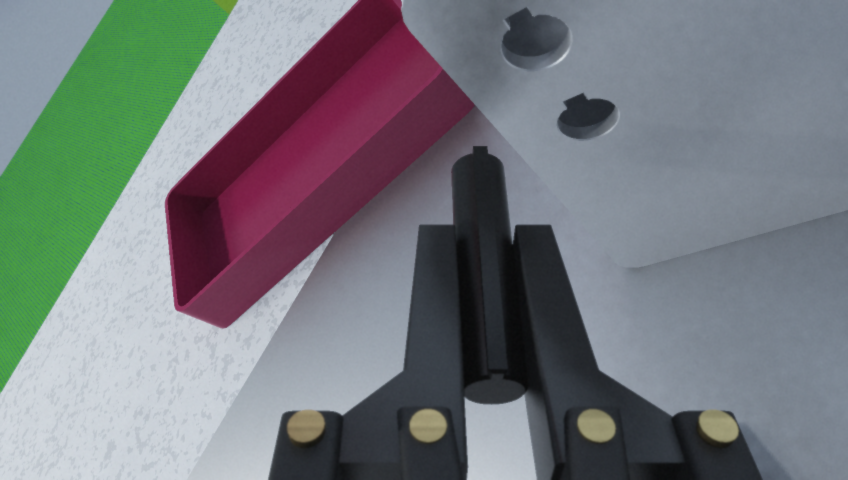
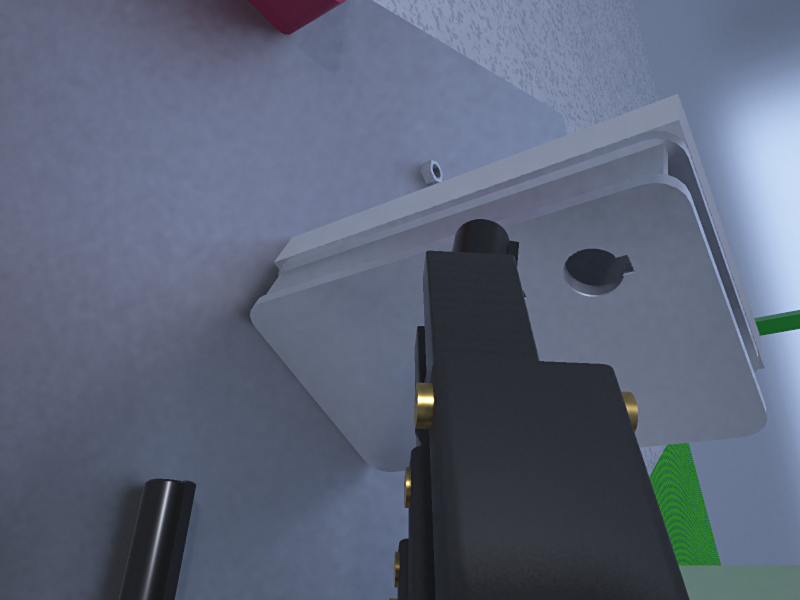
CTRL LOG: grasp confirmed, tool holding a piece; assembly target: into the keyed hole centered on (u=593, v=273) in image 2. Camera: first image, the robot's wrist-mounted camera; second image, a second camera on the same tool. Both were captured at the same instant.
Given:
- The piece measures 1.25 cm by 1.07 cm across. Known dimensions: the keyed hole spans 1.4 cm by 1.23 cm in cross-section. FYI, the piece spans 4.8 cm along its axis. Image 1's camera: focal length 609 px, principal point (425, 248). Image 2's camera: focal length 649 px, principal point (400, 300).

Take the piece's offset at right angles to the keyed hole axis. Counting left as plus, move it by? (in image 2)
-23.1 mm
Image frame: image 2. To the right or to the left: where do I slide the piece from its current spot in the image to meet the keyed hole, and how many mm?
To the right, 23.1 mm
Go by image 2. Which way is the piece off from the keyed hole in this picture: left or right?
left
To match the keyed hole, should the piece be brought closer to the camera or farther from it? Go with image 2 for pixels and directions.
Farther
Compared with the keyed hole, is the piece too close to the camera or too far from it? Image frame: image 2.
Too close
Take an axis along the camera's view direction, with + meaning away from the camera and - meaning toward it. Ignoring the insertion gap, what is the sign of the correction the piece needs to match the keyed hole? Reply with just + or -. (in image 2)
+
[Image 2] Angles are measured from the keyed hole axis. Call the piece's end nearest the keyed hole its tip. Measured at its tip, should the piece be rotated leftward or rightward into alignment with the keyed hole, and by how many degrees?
Rightward, 7°
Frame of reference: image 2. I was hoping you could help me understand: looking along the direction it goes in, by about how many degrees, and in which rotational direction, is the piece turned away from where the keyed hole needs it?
35° clockwise
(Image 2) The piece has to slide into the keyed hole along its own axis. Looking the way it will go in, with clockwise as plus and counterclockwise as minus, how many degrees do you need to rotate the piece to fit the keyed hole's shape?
-35°
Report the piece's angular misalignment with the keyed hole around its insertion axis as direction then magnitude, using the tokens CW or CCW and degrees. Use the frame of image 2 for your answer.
CW 35
